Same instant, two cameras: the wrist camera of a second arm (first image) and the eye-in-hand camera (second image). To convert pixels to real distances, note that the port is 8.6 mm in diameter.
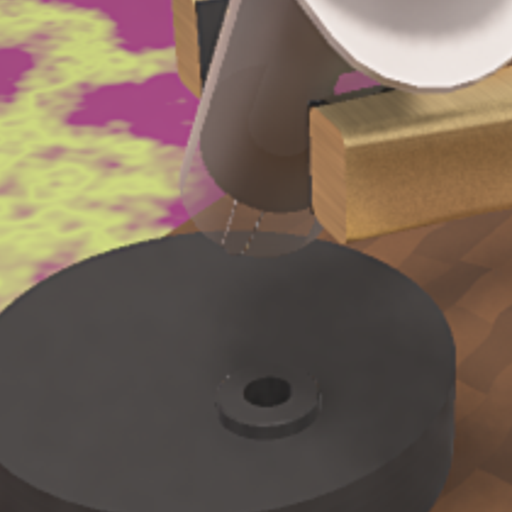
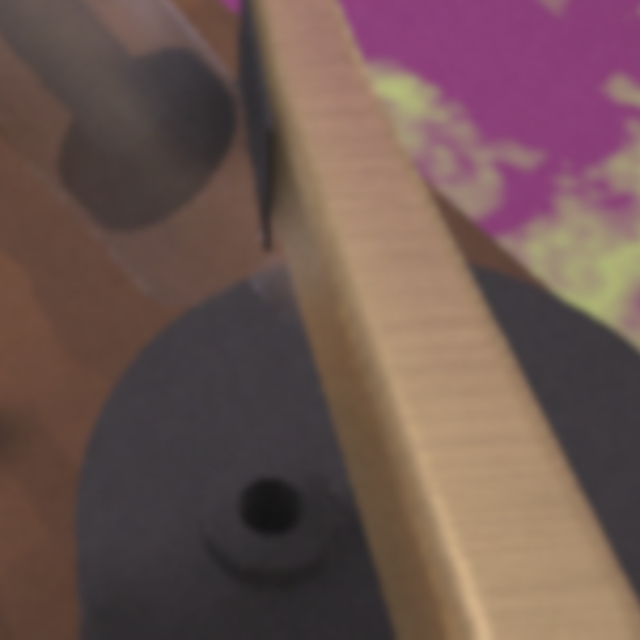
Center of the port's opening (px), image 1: (268, 391)
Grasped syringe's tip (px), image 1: (234, 244)
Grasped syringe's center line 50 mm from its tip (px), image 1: (300, 79)
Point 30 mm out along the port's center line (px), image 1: (260, 244)
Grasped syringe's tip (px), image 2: (305, 316)
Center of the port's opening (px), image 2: (270, 506)
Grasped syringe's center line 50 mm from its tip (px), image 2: (69, 48)
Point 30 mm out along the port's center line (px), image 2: (275, 326)
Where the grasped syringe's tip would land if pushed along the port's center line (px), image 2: (298, 485)
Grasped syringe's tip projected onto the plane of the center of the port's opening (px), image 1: (243, 384)
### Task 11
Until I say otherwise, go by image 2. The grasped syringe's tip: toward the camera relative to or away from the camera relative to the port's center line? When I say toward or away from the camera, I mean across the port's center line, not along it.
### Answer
Away
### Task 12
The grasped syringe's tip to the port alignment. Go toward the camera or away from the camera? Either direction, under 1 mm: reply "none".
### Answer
Toward
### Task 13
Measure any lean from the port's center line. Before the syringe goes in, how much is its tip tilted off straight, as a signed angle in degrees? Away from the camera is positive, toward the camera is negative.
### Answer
+6°
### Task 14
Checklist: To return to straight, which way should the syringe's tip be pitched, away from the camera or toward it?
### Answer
The tip should be pitched 6° toward the camera.
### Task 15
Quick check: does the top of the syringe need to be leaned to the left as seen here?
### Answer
No.
